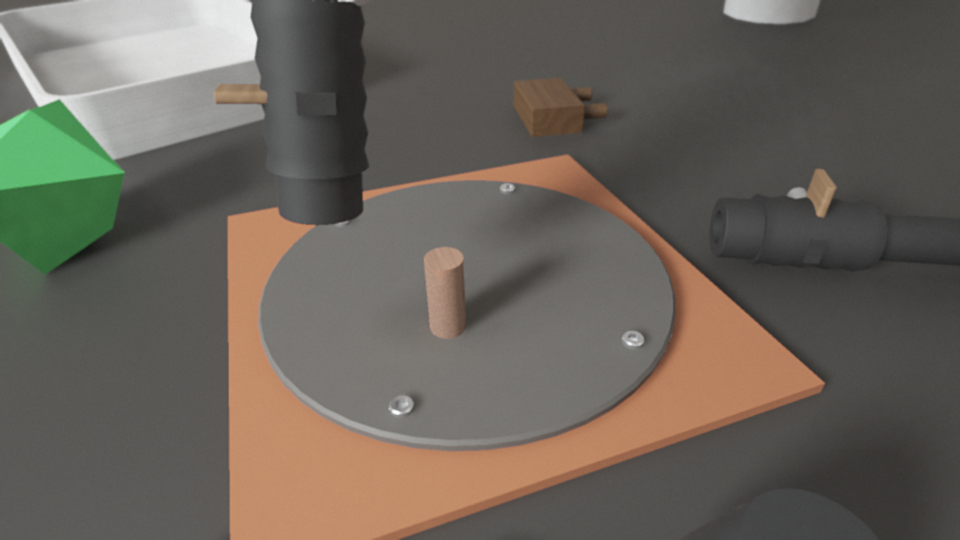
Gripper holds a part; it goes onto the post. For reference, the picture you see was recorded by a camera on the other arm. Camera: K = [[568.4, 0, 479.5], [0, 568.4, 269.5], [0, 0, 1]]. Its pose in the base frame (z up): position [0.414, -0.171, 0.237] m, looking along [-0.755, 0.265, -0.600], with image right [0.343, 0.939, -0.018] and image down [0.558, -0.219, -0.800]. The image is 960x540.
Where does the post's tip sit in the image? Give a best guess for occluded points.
(443, 258)

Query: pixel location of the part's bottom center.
(321, 211)

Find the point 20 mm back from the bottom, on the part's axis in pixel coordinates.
(315, 121)

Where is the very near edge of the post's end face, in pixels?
(446, 269)

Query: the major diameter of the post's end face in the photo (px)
39

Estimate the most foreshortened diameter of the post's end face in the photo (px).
23

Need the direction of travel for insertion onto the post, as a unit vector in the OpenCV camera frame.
[0.02, 0.80, 0.60]

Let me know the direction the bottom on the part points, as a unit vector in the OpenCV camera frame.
[-0.05, 0.91, 0.42]

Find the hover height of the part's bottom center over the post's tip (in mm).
12.9

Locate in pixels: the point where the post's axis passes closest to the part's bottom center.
(440, 211)

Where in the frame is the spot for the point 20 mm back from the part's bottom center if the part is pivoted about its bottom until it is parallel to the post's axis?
(303, 127)

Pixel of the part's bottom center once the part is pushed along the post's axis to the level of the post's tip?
(331, 257)

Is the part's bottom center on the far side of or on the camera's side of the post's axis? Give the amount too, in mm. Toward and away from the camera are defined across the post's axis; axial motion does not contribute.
6.6 mm to the far side

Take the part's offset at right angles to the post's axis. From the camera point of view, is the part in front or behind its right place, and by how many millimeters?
Behind, 6.6 mm

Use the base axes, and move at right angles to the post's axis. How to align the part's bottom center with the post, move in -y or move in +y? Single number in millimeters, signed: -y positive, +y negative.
-25.0

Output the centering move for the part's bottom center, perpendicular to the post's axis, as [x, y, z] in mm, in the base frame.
[10.2, 25.0, 0.0]

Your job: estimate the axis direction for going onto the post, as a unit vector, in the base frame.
[0.00, 0.00, -1.00]

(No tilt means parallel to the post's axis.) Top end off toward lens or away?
away

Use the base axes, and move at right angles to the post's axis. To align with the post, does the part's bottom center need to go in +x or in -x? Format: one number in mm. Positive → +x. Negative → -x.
10.2
